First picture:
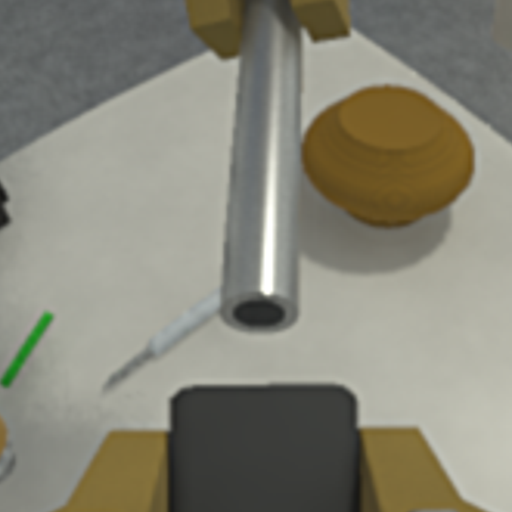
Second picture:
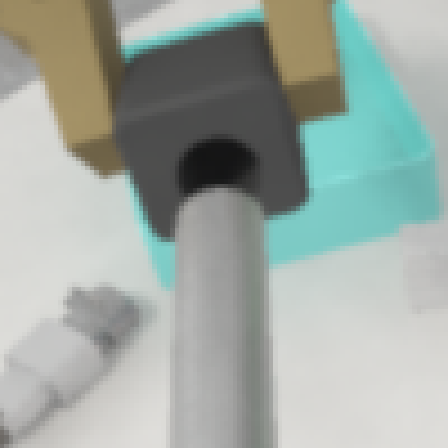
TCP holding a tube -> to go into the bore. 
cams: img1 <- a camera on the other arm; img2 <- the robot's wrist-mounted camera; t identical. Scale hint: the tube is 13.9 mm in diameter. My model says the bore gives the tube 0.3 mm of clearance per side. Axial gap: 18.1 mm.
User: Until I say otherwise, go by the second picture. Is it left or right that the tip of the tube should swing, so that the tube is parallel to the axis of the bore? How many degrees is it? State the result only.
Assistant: 0°

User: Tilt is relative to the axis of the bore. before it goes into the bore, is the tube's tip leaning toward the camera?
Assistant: yes

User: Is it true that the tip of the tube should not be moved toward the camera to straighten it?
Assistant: Yes
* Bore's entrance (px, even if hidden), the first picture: (260, 412)
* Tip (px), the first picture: (259, 314)
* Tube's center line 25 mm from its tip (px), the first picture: (263, 204)
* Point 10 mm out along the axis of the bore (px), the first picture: (260, 356)
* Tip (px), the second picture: (221, 224)
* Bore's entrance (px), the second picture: (219, 175)
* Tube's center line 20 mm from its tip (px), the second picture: (221, 306)
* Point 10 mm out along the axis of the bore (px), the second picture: (219, 201)
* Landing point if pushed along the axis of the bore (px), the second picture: (220, 175)
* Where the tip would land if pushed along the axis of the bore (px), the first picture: (259, 412)
